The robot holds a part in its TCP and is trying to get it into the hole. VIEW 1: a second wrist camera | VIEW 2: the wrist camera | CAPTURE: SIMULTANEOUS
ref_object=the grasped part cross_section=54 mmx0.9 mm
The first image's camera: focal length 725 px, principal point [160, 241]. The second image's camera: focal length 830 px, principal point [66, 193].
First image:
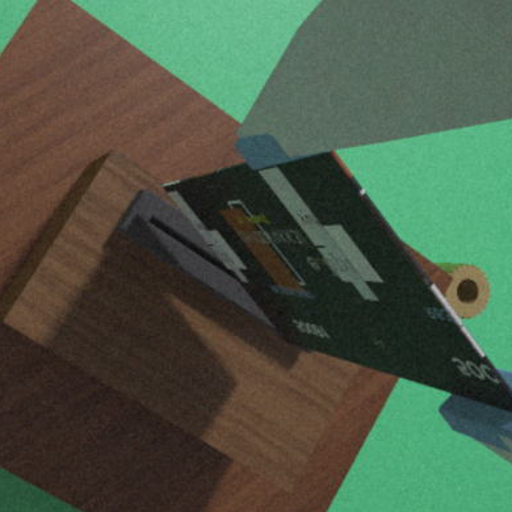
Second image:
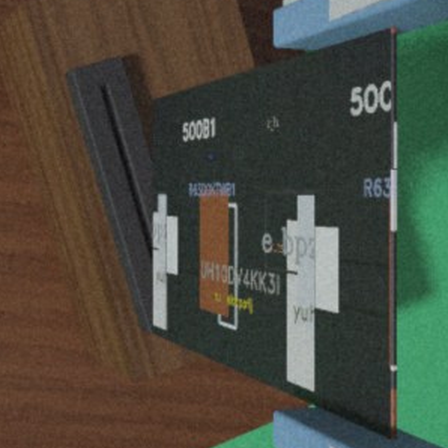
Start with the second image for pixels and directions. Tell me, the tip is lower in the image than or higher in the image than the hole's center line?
Lower
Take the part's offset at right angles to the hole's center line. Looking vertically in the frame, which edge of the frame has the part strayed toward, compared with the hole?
The bottom edge
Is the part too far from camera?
Yes
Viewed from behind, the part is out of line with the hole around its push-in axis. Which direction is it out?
Clockwise
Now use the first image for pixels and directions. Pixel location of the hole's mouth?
[231, 273]
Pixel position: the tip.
[226, 265]
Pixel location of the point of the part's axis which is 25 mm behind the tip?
[265, 268]
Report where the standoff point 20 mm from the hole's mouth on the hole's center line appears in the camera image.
[260, 277]
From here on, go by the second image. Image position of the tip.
[154, 216]
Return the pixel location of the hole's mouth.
[136, 195]
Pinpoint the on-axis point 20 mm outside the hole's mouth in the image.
[168, 196]
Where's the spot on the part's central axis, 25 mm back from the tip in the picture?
[199, 219]
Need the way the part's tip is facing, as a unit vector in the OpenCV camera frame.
[-0.26, 0.00, 0.96]
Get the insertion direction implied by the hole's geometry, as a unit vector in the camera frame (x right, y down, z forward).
[-0.26, 0.00, 0.96]
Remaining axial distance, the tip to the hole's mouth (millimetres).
7.6 mm
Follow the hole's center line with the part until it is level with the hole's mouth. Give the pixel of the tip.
[142, 215]
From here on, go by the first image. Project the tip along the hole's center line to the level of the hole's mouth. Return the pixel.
[217, 264]
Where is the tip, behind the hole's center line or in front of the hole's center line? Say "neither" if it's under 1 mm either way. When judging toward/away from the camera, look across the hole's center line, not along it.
In front
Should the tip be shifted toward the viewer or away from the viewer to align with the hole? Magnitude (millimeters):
4.5 mm away
